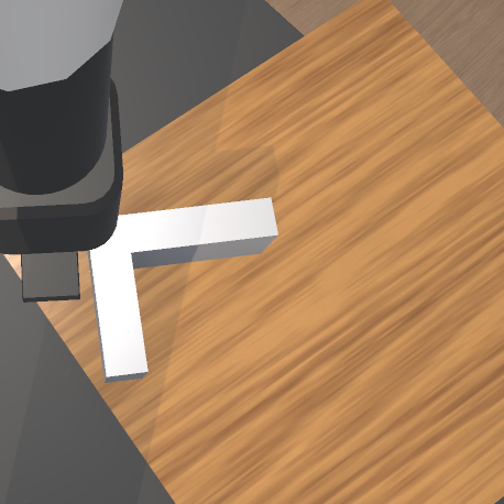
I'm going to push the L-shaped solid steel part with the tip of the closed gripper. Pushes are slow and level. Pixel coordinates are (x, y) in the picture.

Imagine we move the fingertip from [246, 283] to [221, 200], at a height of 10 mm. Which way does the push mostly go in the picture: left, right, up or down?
up

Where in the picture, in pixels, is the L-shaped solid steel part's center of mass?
[154, 268]

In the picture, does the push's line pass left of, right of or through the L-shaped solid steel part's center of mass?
Right of it

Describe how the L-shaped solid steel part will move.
It slides, and turns counterclockwise by about 35° (seen from above).
